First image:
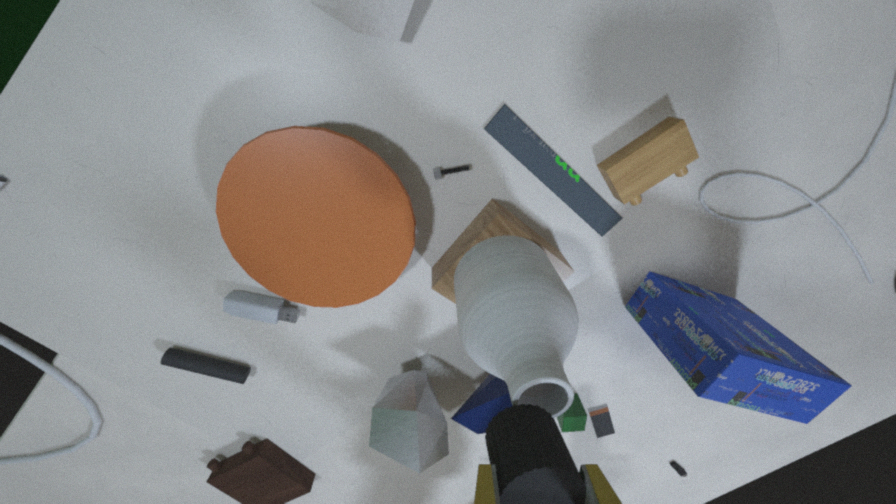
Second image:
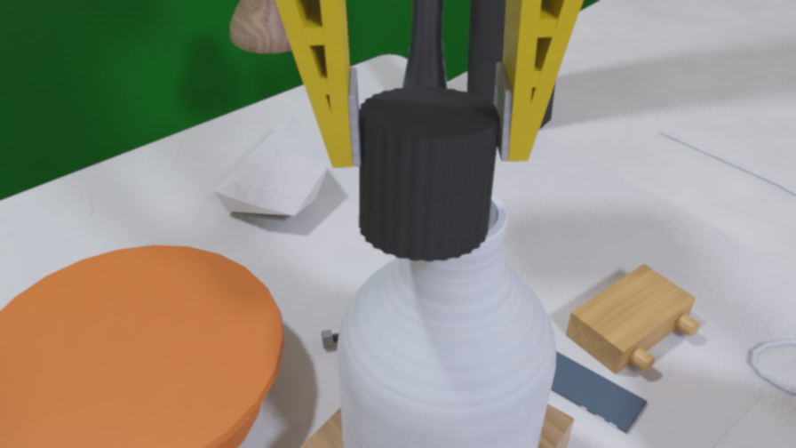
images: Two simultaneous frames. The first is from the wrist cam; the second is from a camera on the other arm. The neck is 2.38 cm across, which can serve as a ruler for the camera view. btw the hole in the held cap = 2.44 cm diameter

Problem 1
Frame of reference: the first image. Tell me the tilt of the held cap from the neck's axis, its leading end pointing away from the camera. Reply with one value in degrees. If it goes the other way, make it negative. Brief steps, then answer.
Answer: Leading end at (520, 433)
20 mm back along its center line: (536, 481)
If it were straight, that would be at (534, 488)
The difference has a component of 5.2 px nearer to the camera
At about 1.75 px/mm, that's 5.2 / 1.75 = 3.0 mm
Its rear end leans asin(3.0 / 20) = 9° that way, so its leading end points further from the camera
=> 9

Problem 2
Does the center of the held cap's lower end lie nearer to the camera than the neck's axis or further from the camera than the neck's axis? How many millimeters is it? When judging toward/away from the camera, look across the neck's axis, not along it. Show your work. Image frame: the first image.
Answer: The first image: leading end at (520, 433), neck at (543, 400)
The second image: leading end at (423, 226), neck at (456, 211)
Let g be the gap along the axis, d the offset away from the first image's camera, and s the offset to the right in the first image
s ≈ -11.7 mm
In the first image it looks 9.0 mm out along the axis: 0.79 g + 0.62 d + 0.03 s = 9.0
In the second image it looks -3.9 mm out along the axis: 0.78 g - 0.56 d + 0.26 s = -3.9
Solving: g = 5.1 mm, d = 8.6 mm
=> Further, 8.6 mm

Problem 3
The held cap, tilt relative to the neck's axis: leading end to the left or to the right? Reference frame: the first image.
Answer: Left
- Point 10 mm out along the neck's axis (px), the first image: (551, 423)
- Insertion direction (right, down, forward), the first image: [-0.04, -0.45, 0.89]
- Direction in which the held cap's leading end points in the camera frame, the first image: [-0.06, -0.30, 0.95]
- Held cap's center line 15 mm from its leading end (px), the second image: (426, 164)
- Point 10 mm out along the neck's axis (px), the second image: (459, 176)
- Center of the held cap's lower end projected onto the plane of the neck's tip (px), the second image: (422, 244)
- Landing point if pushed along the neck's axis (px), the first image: (518, 422)

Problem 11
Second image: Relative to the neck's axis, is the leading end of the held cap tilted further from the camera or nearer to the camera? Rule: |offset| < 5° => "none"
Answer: Nearer

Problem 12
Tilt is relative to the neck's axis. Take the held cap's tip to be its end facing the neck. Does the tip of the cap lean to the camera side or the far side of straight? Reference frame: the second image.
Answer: It leans to the camera side, by 9°.
